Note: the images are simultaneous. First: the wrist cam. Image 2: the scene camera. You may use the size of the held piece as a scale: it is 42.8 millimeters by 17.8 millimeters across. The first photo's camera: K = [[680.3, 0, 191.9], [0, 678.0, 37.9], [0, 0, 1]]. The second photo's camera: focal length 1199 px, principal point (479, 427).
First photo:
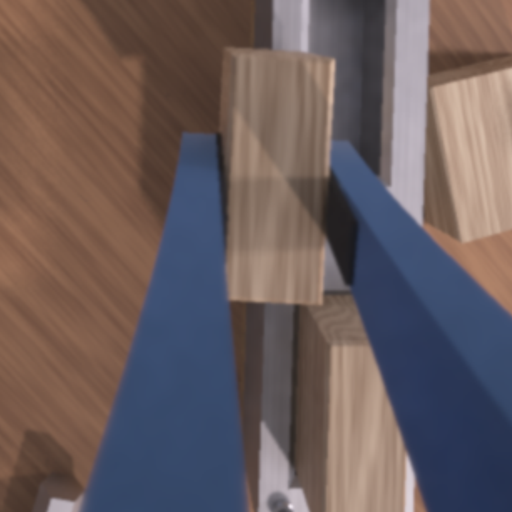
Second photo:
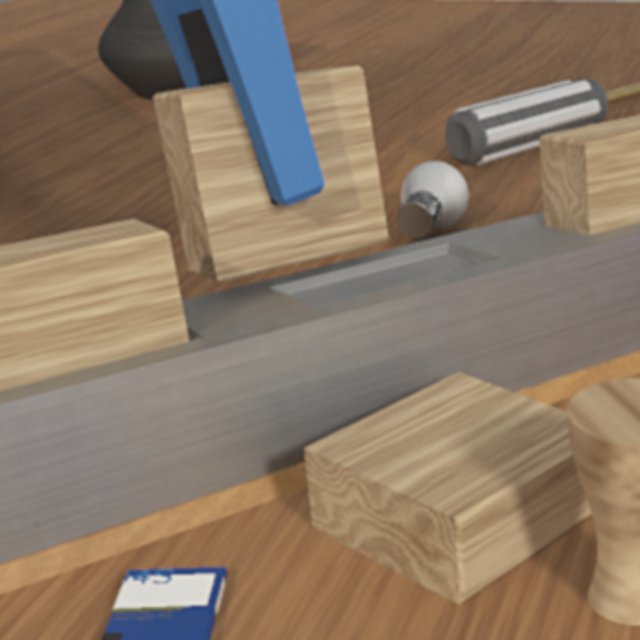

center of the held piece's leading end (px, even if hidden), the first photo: (257, 141)
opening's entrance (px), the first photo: (347, 85)
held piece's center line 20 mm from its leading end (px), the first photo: (265, 158)
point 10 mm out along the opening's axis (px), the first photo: (360, 89)
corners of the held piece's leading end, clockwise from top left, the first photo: (226, 50), (297, 54), (287, 232), (217, 228)
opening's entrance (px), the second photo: (387, 272)
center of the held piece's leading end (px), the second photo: (290, 258)
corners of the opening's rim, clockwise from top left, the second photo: (281, 287), (446, 245), (491, 258), (320, 303)
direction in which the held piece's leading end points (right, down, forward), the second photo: [0.12, 0.94, 0.33]
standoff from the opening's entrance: 3 mm
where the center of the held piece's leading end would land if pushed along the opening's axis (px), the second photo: (292, 269)
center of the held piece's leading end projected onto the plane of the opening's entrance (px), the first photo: (255, 139)

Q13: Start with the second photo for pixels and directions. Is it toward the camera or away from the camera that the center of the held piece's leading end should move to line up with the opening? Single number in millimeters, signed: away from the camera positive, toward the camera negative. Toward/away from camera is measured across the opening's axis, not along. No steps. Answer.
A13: -13

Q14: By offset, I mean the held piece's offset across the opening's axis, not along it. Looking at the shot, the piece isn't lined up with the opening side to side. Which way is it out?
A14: Left

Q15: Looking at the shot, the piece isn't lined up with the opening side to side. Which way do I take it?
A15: Right

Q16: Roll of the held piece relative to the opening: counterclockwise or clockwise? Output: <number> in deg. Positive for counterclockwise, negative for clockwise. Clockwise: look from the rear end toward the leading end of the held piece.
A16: -1

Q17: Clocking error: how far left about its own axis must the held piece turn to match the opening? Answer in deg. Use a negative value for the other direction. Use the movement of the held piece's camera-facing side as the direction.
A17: -1

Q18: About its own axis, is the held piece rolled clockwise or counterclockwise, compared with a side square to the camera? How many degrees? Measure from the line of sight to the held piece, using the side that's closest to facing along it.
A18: 23 degrees counterclockwise

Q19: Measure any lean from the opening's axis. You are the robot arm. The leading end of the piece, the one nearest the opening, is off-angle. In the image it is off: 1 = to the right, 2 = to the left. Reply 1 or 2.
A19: 1

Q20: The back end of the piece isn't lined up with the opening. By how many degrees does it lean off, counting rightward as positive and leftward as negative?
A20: -2°

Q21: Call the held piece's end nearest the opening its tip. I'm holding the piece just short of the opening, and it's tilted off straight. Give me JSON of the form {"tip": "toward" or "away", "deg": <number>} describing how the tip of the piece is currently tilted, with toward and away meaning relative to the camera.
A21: {"tip": "toward", "deg": 4}

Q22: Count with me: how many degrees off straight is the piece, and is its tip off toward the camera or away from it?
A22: 4 degrees, toward the camera.
